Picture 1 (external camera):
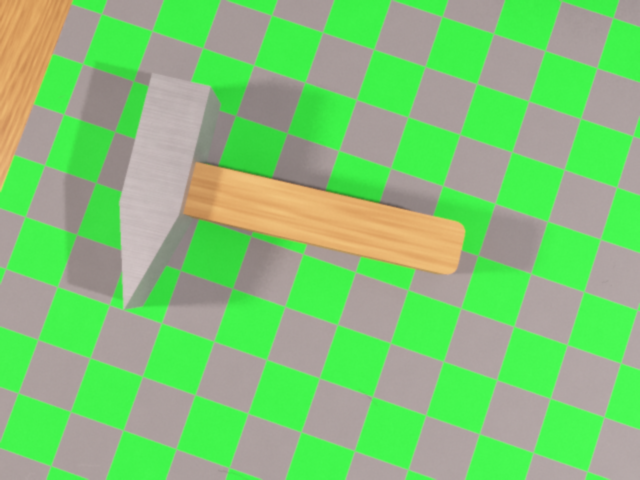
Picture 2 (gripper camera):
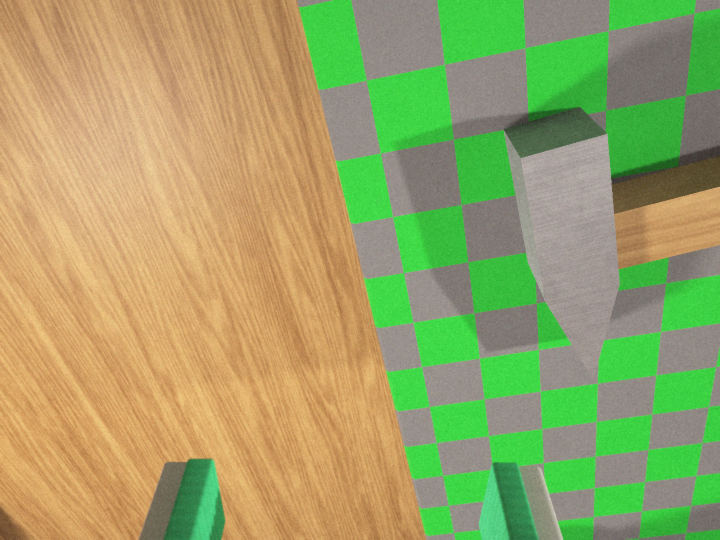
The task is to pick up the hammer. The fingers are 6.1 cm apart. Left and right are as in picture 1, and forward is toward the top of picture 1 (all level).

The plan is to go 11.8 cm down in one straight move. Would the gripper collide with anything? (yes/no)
no
